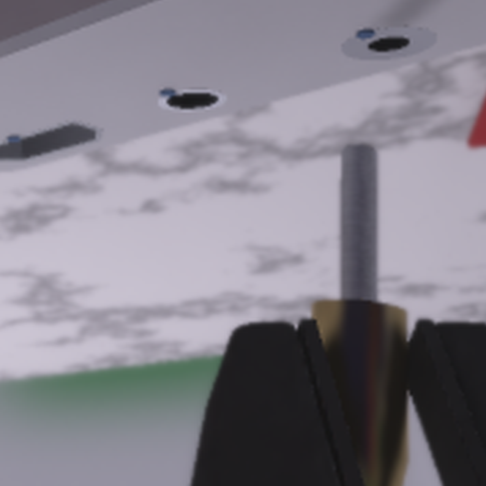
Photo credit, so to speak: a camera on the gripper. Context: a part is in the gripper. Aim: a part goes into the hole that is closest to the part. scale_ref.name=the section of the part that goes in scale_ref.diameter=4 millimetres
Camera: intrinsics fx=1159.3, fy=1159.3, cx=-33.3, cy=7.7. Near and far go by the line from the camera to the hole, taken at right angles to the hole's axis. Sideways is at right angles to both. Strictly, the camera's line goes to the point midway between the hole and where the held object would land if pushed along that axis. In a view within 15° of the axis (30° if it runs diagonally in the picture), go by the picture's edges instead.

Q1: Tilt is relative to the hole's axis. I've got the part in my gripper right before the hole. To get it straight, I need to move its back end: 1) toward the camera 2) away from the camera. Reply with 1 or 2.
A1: 2

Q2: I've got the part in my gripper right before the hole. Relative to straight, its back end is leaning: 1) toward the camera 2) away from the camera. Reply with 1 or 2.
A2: 1

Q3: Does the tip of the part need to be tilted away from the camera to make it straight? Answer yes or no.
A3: no

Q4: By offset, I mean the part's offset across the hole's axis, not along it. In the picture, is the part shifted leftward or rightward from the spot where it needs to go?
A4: It's shifted leftward.

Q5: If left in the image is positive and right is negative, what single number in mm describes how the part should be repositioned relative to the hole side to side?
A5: -4.6 mm

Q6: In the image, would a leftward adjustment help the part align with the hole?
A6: No

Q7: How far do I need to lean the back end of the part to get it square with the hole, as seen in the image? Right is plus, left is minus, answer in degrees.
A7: 7°

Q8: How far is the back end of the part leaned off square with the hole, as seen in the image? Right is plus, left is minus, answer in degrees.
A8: -7°

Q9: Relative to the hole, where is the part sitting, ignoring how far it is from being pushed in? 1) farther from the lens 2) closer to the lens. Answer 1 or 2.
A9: 1
